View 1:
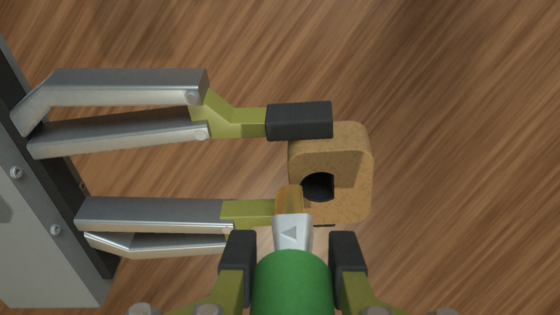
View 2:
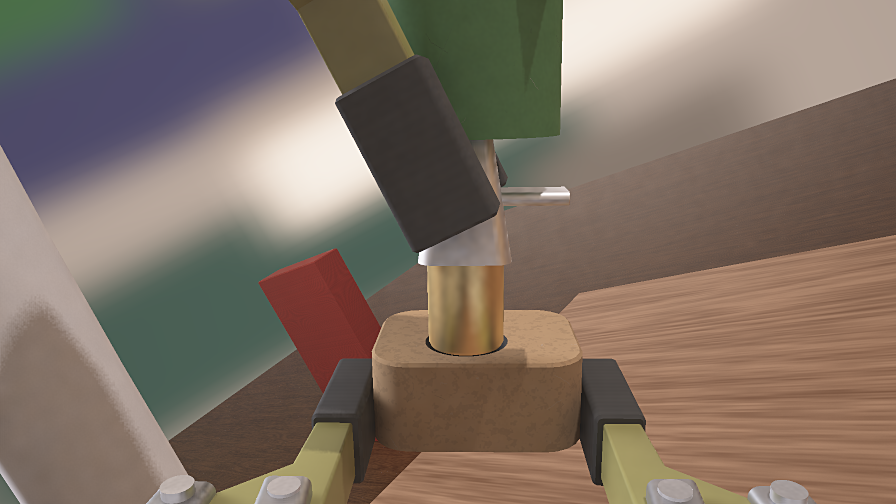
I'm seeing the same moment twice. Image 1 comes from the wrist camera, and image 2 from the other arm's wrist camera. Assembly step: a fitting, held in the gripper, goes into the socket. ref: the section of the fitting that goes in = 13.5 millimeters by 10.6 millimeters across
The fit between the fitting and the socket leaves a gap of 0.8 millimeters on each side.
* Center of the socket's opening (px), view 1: [320, 187]
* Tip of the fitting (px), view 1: [292, 196]
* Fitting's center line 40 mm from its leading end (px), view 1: [292, 290]
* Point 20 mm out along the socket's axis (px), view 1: [323, 228]
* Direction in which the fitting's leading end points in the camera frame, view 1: [0.03, -0.64, 0.77]
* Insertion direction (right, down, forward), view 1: [0.03, -0.64, 0.77]
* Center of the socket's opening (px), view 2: [466, 340]
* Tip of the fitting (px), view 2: [466, 341]
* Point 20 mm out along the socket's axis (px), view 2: [465, 241]
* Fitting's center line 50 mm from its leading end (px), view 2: [463, 52]
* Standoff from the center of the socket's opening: 3.8 mm
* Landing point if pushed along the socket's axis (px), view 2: [466, 361]
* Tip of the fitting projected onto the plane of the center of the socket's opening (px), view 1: [292, 189]
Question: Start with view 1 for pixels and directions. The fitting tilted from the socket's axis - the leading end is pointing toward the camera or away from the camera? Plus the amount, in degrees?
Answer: 0°
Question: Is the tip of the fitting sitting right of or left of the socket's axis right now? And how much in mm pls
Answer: Left, 10.6 mm
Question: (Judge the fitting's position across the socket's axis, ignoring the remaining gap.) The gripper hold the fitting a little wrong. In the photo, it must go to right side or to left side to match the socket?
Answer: Right side
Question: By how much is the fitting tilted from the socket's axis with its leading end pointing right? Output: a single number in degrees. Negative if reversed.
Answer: 0
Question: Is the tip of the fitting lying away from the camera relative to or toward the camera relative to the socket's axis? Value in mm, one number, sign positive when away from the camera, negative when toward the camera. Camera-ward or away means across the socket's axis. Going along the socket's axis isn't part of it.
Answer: 0.5
